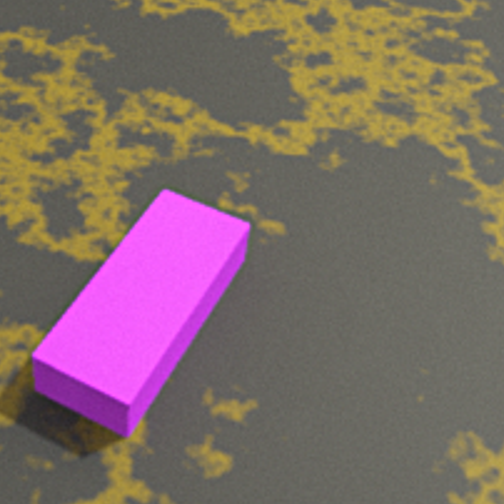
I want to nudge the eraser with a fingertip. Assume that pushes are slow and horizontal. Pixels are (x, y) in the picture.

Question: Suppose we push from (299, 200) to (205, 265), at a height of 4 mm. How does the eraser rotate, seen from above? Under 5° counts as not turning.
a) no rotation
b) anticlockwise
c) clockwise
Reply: a
